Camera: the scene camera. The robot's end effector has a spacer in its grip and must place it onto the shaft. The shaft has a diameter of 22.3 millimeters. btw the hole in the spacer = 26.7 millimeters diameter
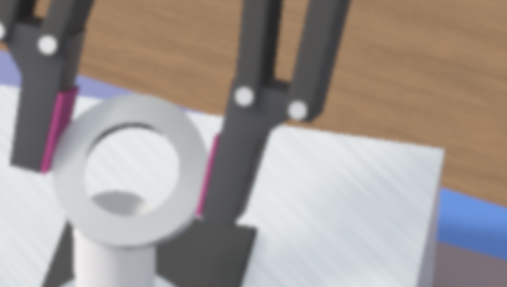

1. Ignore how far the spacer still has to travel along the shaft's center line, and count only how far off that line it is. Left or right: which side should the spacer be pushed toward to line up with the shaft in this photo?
left
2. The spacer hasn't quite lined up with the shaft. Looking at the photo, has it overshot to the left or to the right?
It has overshot to the right.
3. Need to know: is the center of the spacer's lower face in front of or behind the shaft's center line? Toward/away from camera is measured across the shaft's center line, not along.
behind
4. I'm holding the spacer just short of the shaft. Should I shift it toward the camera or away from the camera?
I should shift it toward the camera.
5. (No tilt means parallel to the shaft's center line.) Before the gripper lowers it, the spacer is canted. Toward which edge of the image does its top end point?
Left
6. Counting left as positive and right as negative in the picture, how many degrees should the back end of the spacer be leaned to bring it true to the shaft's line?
-7°
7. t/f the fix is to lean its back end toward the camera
false
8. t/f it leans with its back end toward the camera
true
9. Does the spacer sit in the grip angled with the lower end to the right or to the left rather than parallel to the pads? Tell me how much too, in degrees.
0 degrees
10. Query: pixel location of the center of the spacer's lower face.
x=132, y=174
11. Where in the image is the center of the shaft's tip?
x=114, y=218
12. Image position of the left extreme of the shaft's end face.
x=74, y=219
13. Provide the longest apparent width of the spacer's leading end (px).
158 px
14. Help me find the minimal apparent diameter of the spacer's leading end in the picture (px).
148 px
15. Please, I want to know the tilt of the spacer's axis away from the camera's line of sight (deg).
18 degrees
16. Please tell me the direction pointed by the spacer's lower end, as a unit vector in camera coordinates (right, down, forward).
[0.02, 0.39, 0.92]
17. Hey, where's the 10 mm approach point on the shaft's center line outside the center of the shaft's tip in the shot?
x=114, y=191
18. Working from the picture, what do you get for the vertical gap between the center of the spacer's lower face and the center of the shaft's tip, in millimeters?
12.6 mm
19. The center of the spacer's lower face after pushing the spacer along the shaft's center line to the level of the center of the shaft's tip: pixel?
x=133, y=208
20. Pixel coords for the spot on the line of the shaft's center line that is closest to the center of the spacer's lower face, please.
x=114, y=184
